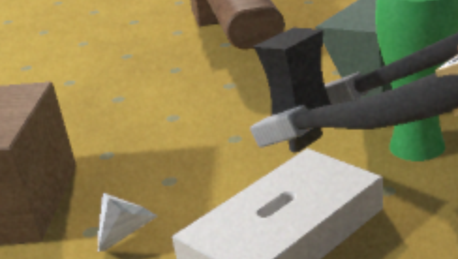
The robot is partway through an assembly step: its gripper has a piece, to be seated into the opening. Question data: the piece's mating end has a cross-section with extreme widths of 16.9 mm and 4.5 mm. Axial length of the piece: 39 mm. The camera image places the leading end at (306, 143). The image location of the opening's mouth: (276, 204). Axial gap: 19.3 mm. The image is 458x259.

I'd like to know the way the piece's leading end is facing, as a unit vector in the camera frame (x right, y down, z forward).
[0.14, 0.89, 0.44]

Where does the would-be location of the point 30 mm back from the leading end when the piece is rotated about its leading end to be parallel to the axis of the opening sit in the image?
(300, 66)

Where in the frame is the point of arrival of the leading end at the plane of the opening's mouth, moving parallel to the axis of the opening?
(310, 187)

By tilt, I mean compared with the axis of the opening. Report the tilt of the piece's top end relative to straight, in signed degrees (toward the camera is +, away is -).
-6.1°

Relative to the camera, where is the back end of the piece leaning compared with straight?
Away from the camera

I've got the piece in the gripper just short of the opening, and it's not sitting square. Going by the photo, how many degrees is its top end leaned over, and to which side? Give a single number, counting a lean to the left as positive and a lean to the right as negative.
4.0°

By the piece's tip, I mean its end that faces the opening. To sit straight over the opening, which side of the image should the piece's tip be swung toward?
Left

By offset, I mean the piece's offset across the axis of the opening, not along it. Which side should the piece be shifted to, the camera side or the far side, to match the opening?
The camera side, 8.6 mm.

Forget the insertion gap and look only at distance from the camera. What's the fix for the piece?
Move it toward the camera.

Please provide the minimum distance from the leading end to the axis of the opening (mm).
15.6 mm
